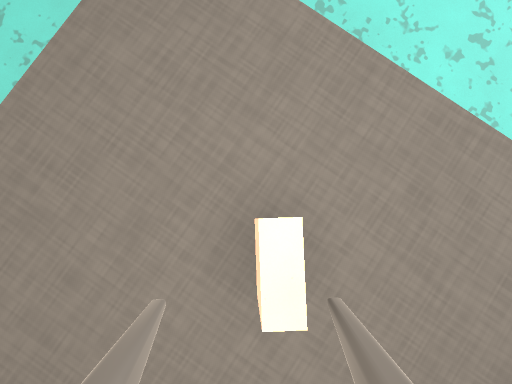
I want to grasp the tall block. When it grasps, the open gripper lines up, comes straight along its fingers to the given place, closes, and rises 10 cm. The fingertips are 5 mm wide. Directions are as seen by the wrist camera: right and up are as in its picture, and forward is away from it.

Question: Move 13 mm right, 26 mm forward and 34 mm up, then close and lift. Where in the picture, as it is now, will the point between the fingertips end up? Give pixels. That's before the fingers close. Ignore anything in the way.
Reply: (273, 222)

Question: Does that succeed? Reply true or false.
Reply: true

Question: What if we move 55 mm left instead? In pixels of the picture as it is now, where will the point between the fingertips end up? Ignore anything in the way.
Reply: (124, 302)

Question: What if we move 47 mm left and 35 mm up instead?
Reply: (142, 225)

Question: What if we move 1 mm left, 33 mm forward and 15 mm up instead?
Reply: (247, 254)

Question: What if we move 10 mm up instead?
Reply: (247, 279)

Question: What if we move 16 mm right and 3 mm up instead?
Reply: (281, 295)

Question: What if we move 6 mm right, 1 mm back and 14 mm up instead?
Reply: (260, 271)
